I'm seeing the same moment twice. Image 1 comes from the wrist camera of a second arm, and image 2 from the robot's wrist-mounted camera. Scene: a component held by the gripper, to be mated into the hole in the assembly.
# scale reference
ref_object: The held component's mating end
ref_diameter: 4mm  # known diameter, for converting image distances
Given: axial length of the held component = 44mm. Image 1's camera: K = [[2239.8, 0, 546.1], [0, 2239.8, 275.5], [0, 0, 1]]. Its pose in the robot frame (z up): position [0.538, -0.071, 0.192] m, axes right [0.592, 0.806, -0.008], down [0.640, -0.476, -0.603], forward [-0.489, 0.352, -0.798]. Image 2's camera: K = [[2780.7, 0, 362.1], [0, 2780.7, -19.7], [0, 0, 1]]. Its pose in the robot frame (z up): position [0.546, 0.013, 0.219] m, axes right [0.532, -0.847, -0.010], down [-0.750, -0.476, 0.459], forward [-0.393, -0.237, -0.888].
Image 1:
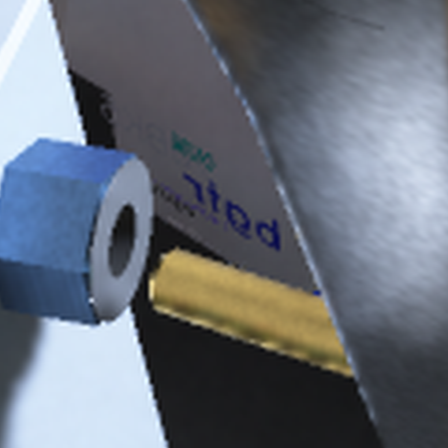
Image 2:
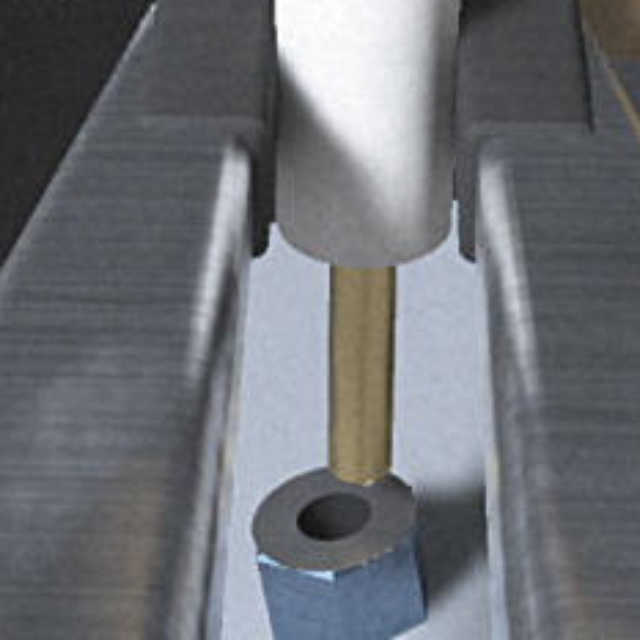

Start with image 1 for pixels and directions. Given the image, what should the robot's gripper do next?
Swing the component's back end 7.9 degrees up in the image and 5.3 degrees farther from the camera, pivoting on its tip. Shift the component 2 mm up in the image and 1 mm farther from the camera. Then push it straight in.
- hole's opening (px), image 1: (121,241)
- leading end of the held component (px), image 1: (160,276)
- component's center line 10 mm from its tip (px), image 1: (307,327)
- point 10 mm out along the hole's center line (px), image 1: (276,269)
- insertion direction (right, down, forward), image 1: [-0.97, -0.17, 0.14]
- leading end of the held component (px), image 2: (359,471)
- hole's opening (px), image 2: (334,517)
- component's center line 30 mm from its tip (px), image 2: (367,38)
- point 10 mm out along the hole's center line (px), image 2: (308,385)
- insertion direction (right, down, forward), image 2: [0.15, 0.88, 0.45]
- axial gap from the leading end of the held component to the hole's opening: 3 mm
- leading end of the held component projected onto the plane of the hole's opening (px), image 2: (367,512)
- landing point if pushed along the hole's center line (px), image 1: (110,267)
